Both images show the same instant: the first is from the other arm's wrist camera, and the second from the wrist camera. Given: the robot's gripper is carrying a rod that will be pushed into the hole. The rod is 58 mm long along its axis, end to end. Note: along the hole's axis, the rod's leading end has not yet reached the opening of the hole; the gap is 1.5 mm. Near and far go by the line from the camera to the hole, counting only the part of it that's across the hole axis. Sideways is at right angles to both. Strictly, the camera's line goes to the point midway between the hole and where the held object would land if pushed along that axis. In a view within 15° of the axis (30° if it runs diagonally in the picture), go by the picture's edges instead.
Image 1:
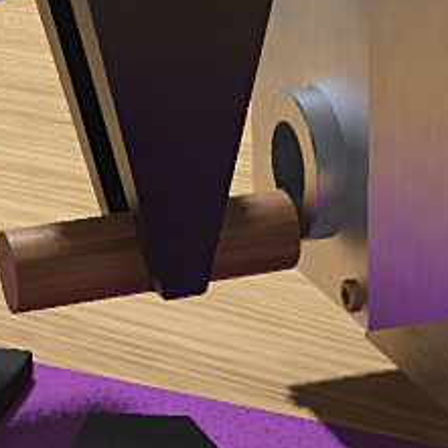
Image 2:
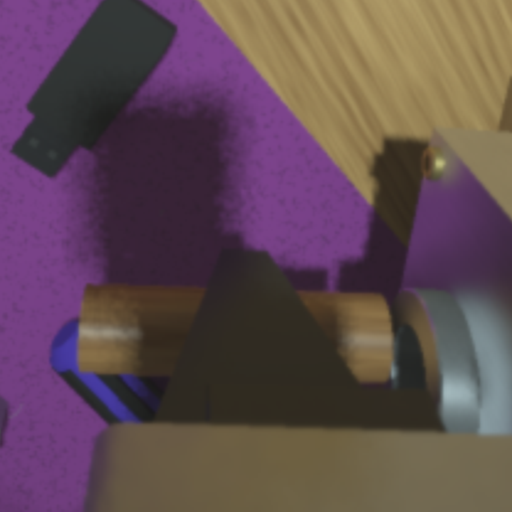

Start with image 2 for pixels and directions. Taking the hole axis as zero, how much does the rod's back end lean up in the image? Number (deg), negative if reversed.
-1.8
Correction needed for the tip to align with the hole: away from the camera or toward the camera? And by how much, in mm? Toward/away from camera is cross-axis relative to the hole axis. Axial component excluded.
toward, 10.9 mm
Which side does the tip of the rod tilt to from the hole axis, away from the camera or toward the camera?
toward
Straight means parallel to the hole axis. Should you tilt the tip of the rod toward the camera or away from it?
away
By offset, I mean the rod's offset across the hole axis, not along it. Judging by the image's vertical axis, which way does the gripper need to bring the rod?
Down
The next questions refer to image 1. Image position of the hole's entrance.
(287, 166)
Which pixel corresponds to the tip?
(284, 229)
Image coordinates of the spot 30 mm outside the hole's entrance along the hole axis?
(143, 184)
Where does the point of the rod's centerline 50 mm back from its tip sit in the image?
(45, 266)
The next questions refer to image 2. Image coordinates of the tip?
(380, 337)
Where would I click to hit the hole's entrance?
(407, 378)
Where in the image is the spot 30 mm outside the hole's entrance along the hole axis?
(239, 366)
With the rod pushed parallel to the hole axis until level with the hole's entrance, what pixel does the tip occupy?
(387, 337)
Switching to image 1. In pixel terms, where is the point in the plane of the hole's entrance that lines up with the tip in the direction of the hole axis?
(291, 228)
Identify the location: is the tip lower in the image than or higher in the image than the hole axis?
lower
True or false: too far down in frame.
True
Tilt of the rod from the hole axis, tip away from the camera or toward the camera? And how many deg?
away, 2.2°
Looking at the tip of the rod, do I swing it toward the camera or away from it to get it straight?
Toward
